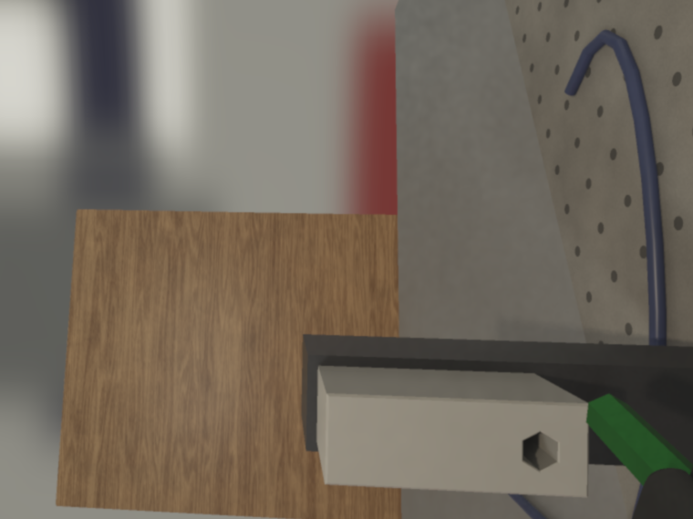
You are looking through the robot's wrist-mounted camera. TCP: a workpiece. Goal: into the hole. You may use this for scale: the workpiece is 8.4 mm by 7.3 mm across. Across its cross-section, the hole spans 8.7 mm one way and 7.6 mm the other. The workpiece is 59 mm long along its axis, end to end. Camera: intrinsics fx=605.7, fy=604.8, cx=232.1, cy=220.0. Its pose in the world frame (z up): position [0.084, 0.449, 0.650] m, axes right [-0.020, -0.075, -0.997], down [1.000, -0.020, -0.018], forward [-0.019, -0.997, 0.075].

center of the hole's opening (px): (540,451)

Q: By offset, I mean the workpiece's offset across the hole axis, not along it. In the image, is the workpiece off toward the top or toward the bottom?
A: Top
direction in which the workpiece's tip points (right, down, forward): [0.10, -0.20, 0.97]

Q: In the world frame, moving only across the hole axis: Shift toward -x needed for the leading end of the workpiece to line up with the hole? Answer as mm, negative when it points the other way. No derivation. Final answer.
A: -13
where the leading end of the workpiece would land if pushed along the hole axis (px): (568,392)

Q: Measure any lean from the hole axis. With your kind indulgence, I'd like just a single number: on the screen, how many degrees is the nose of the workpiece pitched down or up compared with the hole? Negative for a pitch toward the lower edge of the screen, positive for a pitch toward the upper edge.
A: +13°

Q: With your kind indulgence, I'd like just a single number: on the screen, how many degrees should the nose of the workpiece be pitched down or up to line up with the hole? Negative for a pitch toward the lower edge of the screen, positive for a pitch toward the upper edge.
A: -13°
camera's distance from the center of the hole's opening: 16.0 cm
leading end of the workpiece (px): (606,413)

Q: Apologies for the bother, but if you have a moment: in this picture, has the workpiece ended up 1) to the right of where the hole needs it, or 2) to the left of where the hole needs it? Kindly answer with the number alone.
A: 1

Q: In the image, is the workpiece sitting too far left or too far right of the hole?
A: Right

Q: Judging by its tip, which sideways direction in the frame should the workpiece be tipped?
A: Left

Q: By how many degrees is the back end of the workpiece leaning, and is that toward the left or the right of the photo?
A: 2°, toward the left.
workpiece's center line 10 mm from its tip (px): (634,441)
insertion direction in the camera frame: [0.07, 0.02, 1.00]

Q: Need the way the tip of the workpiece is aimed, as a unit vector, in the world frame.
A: [-0.22, -0.98, -0.02]
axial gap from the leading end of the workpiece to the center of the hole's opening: 16 mm

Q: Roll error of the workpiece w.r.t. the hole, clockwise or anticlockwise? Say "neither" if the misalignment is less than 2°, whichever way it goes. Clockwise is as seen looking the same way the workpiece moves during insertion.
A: neither
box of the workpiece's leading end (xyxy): [586, 394, 627, 431]
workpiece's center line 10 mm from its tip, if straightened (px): (636,429)

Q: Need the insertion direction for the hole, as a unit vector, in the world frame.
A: [0.00, -1.00, 0.00]
